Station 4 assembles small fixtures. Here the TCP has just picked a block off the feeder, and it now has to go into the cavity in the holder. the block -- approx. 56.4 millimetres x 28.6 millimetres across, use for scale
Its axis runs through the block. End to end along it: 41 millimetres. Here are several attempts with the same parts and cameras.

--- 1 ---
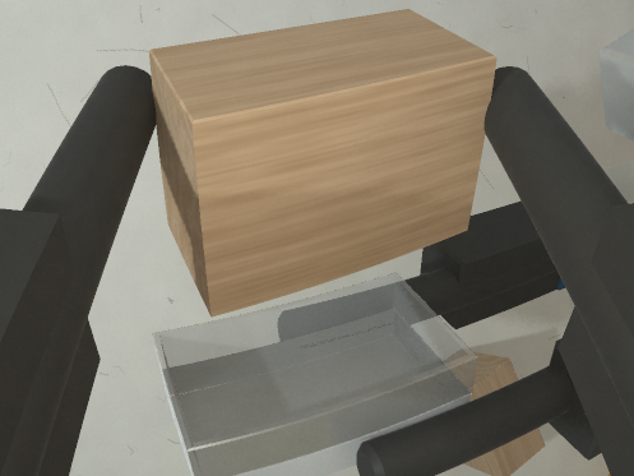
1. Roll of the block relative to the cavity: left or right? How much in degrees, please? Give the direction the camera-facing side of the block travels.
Right, 4°

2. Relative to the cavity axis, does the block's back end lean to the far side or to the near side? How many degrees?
Near side, 7°

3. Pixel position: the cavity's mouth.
(309, 351)

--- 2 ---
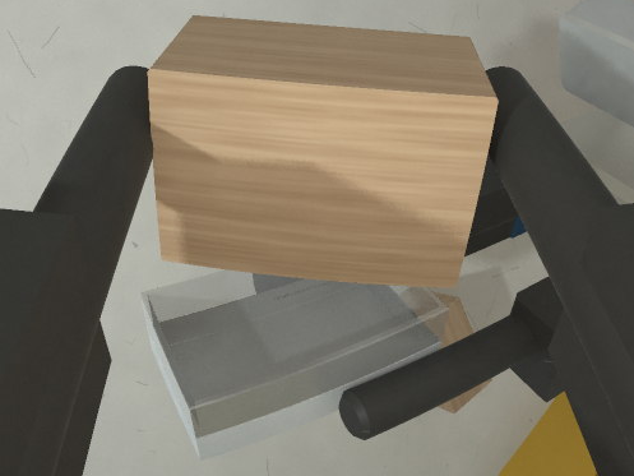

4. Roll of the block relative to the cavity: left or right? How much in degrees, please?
Left, 32°

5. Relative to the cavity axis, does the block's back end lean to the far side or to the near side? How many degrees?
Far side, 1°

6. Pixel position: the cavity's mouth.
(292, 305)

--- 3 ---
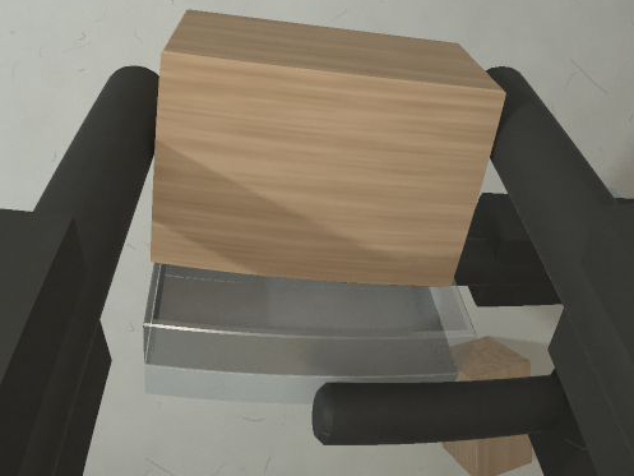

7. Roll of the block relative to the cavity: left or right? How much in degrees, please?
Left, 3°

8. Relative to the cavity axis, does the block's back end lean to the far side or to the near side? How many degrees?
Far side, 5°

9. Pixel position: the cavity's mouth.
(309, 270)

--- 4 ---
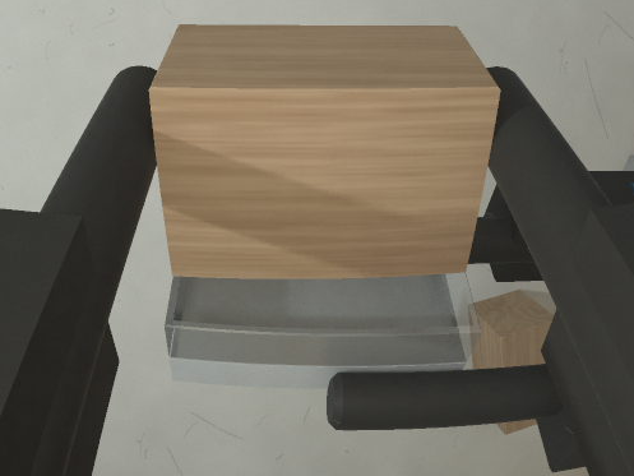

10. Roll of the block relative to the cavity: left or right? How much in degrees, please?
0°

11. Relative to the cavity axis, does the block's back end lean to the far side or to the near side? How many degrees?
Far side, 6°

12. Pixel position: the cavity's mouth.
(323, 265)

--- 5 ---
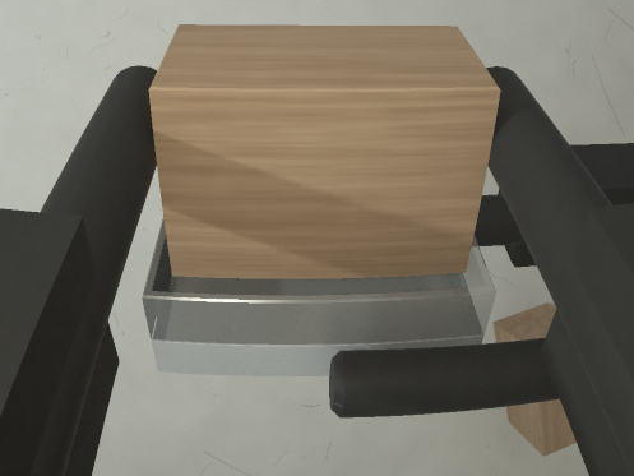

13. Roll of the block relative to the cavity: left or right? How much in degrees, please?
0°

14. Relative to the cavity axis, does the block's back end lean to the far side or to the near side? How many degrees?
0°

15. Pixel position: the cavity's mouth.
(317, 234)

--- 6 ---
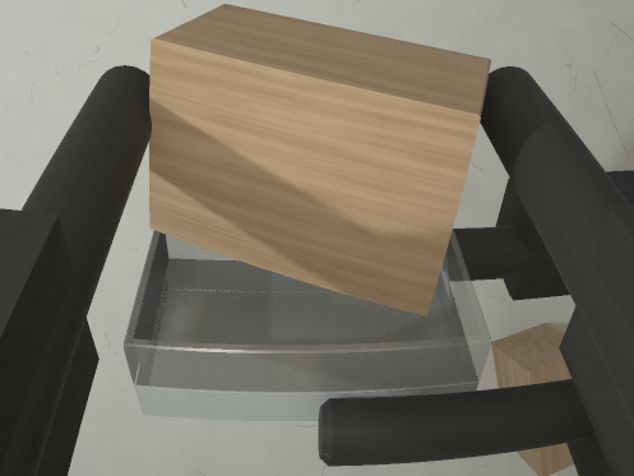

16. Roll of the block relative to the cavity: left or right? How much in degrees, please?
Left, 21°

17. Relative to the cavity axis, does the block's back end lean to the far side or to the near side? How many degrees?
Far side, 3°

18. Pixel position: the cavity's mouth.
(306, 278)

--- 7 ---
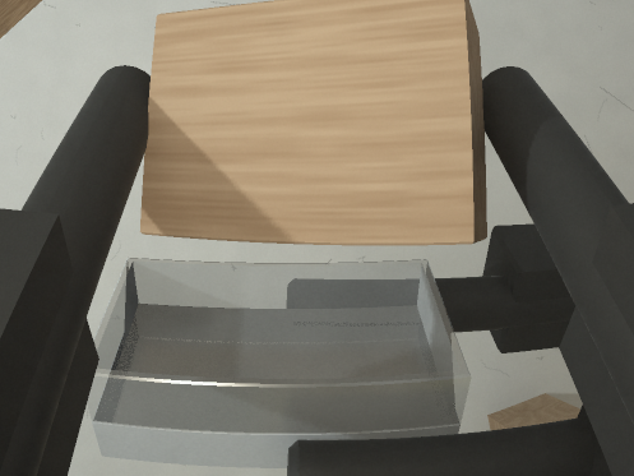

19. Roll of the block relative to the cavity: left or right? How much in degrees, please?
Left, 22°

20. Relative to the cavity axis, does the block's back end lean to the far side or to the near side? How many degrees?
Far side, 30°

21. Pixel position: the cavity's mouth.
(275, 316)
